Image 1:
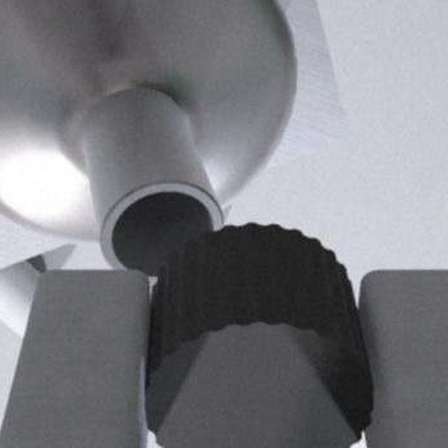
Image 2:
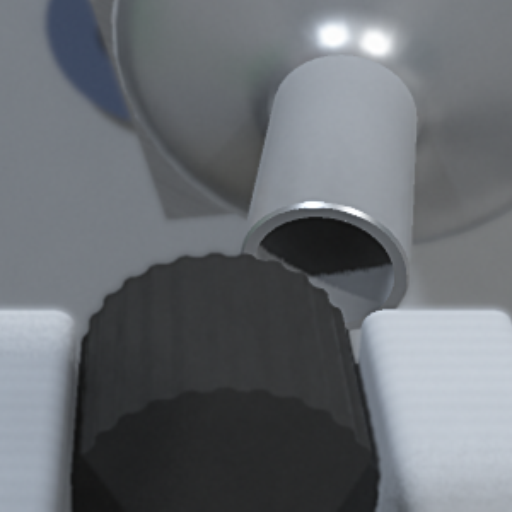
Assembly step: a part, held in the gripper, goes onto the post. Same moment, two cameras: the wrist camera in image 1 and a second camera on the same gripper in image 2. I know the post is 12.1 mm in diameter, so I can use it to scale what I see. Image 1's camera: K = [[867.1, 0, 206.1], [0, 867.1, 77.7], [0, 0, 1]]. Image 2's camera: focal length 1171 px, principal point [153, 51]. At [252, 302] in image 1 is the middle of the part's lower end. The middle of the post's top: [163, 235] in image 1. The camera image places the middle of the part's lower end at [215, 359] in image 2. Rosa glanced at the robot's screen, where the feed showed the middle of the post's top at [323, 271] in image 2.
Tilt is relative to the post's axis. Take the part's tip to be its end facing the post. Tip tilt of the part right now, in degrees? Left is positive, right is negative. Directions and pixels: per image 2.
+12°
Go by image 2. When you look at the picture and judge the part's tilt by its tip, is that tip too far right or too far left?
The tip is too far left.
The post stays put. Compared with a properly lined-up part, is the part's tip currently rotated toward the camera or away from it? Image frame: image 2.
The tip is rotated 4° away from the camera.
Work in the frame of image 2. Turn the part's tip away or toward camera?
toward
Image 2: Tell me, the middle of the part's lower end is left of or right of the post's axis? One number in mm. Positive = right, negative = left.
-6
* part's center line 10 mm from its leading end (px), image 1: [258, 395]
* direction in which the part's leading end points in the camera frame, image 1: [0.00, -0.48, 0.88]
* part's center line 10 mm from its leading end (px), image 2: [223, 484]
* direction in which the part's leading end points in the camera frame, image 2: [0.00, -0.48, 0.88]
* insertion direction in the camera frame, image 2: [0.21, -0.52, 0.83]
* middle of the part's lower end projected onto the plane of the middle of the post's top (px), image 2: [239, 253]
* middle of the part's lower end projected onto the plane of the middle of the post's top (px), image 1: [224, 232]
